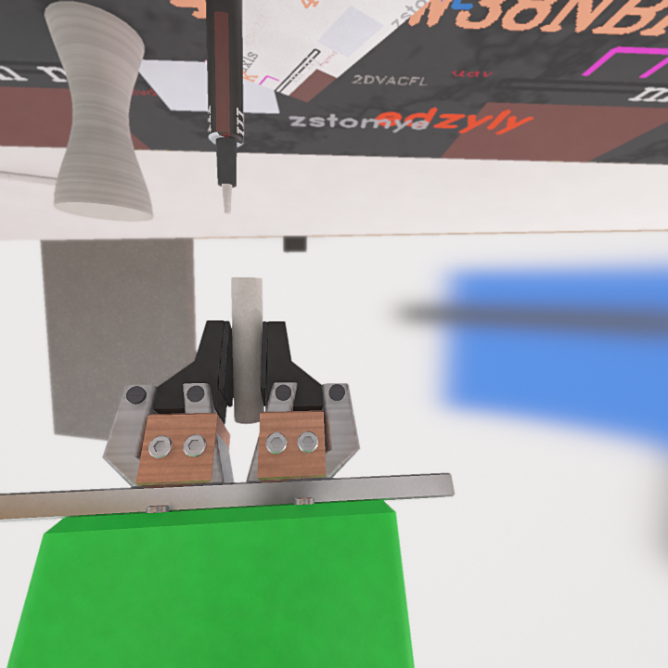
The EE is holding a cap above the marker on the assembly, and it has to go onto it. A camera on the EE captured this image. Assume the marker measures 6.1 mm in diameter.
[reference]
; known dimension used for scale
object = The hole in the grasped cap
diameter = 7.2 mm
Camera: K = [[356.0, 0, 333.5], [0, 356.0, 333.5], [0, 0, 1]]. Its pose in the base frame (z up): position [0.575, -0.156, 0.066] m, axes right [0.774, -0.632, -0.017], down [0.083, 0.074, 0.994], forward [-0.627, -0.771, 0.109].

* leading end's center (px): (246,277)
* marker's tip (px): (227,213)
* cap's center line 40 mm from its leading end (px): (248,399)
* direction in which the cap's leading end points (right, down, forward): [0.01, -0.99, -0.11]
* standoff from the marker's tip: 19 mm
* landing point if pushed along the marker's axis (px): (246,216)

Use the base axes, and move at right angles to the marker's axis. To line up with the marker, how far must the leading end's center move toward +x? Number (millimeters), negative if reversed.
-1

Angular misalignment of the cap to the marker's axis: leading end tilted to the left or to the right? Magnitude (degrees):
left, 0.5°

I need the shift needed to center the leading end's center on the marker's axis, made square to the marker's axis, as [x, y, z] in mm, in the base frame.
[-1.3, 5.9, 0.0]

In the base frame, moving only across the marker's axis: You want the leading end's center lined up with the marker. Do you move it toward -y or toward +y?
+y

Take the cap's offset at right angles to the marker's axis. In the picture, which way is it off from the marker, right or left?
right

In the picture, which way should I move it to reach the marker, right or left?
left

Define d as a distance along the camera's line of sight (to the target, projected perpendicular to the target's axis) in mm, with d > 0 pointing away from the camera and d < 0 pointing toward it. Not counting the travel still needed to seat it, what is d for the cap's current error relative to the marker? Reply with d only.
2

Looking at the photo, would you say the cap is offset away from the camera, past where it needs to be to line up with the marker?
Yes

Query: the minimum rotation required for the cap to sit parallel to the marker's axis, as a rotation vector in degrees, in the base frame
[0, 0, 0]

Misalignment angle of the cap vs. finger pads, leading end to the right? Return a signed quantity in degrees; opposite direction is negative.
-0.9

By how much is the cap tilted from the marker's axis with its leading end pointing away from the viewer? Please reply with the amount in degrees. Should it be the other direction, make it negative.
-0.1
